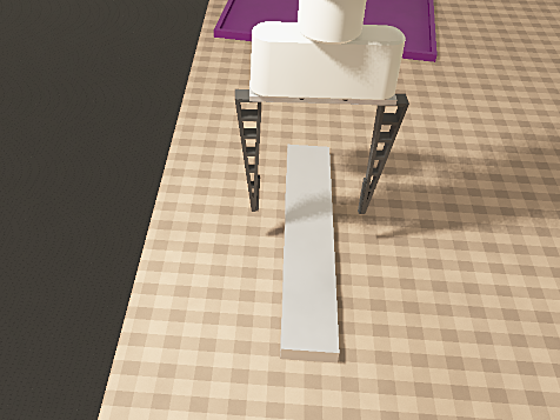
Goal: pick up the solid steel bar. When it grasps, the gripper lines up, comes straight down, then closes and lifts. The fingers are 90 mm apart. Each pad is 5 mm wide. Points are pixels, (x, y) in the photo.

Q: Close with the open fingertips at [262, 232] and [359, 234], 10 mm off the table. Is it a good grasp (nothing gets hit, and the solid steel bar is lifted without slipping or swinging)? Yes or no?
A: Yes
